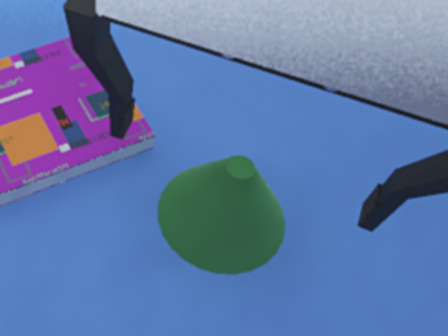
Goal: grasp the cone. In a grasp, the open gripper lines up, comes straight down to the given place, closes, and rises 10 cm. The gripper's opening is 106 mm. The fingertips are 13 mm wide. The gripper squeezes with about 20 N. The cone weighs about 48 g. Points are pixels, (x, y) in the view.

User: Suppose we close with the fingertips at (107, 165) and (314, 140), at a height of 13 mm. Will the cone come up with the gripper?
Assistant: No.
